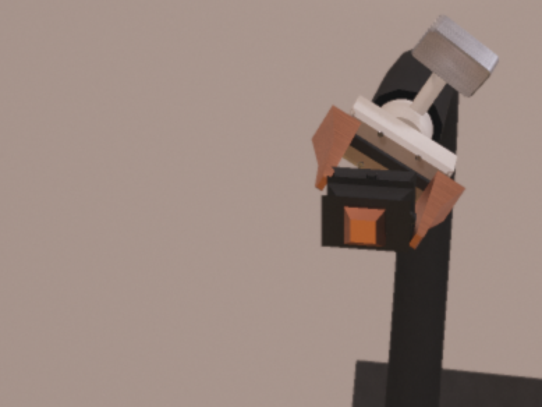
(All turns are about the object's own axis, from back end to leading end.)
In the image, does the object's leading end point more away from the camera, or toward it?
toward
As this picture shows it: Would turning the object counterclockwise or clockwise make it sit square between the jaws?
clockwise
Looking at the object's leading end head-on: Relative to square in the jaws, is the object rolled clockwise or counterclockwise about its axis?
counterclockwise
